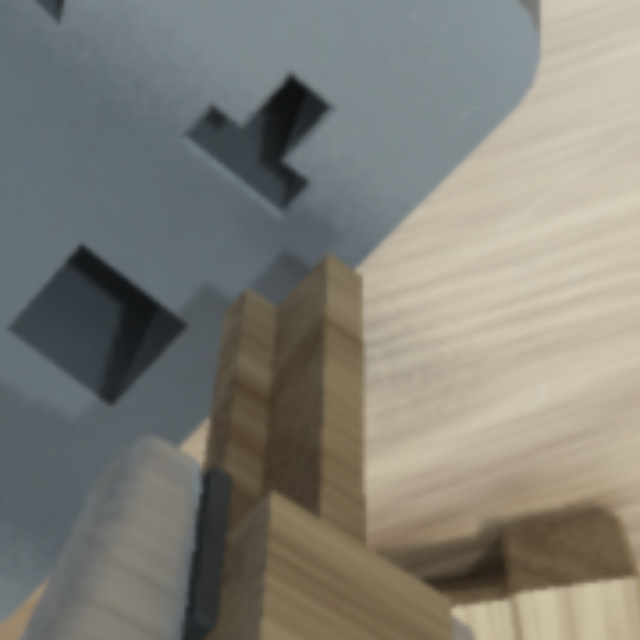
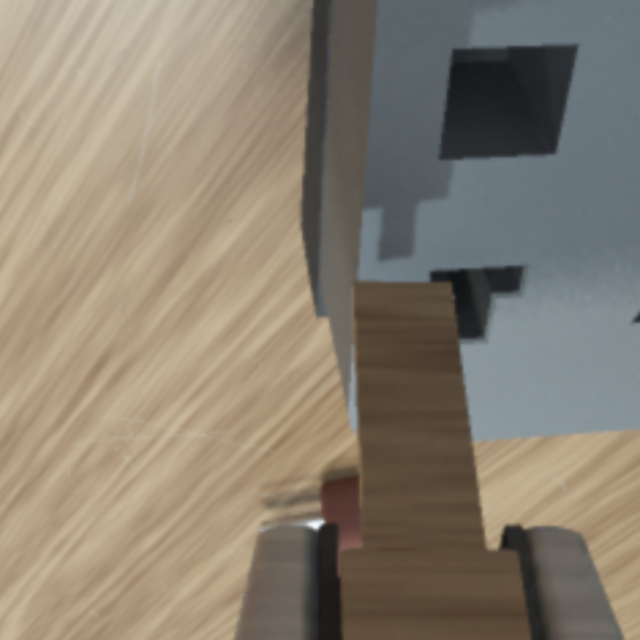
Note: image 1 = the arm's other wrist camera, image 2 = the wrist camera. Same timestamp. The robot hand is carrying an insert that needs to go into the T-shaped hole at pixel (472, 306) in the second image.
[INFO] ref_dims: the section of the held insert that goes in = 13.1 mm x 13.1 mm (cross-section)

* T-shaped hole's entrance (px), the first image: [271, 135]
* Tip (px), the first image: [308, 304]
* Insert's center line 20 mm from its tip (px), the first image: [302, 417]
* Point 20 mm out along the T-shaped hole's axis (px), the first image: [238, 216]
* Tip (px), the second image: [398, 317]
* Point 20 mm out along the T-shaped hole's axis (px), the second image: [505, 400]
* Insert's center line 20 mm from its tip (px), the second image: [407, 425]
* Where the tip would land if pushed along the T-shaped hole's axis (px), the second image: [385, 269]
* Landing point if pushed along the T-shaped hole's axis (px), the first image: [321, 257]

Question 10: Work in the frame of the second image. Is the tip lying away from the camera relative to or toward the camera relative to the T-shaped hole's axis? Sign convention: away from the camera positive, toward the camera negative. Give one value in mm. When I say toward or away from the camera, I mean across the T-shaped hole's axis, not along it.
-12.3

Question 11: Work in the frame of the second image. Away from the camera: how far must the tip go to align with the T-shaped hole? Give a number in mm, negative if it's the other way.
+12.3

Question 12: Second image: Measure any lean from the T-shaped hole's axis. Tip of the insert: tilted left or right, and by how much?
Right by 7°

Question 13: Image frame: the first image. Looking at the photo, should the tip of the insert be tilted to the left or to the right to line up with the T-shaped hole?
To the right.
